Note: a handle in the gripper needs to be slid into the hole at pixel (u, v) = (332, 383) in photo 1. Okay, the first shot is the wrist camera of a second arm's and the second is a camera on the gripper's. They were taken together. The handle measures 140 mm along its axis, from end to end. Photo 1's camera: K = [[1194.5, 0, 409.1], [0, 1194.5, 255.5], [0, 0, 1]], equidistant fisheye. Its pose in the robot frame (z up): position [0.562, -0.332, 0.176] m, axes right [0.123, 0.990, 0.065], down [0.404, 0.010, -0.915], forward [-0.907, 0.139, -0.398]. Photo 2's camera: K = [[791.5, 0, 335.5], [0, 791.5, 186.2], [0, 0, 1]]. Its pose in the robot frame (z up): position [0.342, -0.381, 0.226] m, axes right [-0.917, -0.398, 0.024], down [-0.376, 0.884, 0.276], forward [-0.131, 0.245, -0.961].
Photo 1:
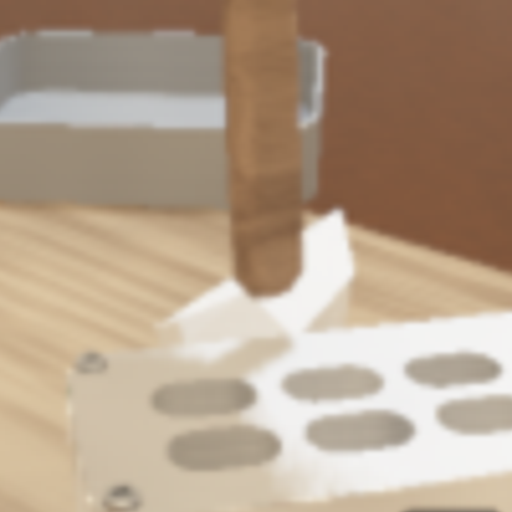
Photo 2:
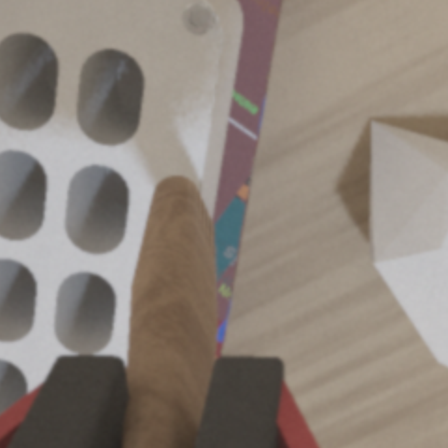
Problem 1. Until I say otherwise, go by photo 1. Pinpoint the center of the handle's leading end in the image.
[270, 293]

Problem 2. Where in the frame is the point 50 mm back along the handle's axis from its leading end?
[260, 40]

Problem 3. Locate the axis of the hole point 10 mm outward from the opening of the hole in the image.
[334, 336]

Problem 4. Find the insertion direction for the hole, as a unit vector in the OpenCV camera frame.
[-0.07, 0.91, 0.40]

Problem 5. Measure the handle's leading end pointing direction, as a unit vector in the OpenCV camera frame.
[0.01, 0.96, 0.30]

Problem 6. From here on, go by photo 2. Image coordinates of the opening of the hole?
[97, 210]

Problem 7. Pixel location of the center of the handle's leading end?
[184, 208]

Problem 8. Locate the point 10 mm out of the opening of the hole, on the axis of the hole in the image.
[84, 225]

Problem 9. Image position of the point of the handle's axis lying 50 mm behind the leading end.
[175, 310]

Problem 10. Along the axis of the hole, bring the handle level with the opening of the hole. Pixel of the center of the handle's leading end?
[192, 193]

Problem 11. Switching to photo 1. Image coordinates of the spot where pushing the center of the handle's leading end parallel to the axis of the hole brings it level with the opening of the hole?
[270, 340]

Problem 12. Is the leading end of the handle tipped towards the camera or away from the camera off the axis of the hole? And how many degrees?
Towards, 7 deg

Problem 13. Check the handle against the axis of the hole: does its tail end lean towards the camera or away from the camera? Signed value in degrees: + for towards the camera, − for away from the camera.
-7

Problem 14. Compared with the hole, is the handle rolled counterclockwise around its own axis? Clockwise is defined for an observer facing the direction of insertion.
Yes

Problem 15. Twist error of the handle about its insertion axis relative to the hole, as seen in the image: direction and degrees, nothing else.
counterclockwise 31°

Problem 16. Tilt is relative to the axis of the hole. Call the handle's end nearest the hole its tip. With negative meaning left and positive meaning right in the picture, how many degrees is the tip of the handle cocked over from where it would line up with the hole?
4°

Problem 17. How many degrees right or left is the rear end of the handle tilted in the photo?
4° left.

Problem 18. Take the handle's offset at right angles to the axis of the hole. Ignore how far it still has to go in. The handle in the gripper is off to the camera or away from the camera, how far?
Away from the camera, 16.7 mm.

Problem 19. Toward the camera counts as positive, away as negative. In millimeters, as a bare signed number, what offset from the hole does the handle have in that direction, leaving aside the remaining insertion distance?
-16.7

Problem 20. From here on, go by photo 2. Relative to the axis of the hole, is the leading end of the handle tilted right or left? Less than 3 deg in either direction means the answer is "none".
Left

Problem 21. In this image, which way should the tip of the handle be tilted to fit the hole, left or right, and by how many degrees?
Right, 8 degrees
